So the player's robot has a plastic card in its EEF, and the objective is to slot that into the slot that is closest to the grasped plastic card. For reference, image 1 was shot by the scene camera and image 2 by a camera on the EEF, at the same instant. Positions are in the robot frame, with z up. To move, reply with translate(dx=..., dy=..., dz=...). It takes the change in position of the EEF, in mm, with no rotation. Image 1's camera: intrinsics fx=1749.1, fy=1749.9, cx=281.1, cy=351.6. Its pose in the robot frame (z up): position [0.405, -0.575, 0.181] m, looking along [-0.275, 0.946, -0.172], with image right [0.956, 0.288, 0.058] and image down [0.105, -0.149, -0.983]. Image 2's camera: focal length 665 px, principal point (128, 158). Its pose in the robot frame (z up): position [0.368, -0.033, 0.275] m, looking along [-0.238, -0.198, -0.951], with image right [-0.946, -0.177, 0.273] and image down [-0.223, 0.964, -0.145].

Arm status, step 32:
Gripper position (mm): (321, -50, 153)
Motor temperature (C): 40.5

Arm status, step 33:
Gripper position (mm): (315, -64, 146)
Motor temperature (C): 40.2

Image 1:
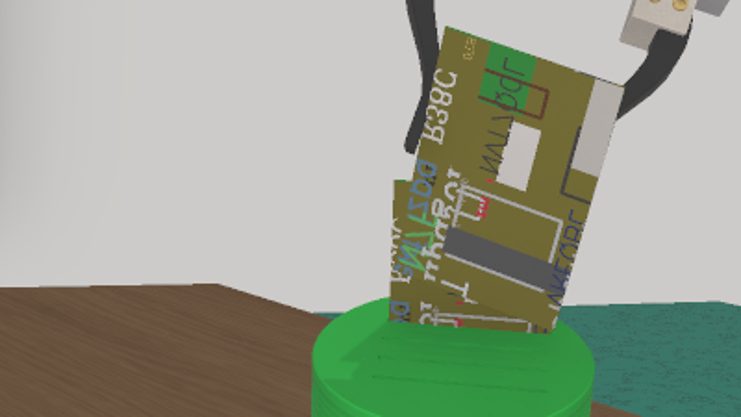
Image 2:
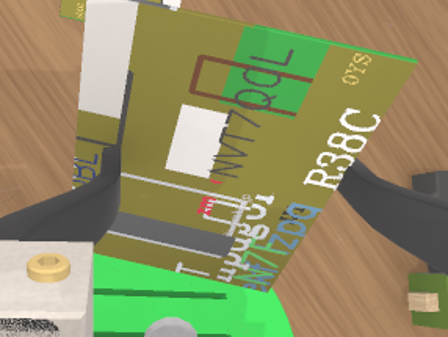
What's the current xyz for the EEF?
(315, -64, 146)

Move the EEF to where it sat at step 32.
translate(dx=6, dy=14, dz=7)

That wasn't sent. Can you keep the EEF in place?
translate(dx=0, dy=0, dz=0)

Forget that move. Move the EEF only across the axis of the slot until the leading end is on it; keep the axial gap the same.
translate(dx=-2, dy=-3, dz=-1)
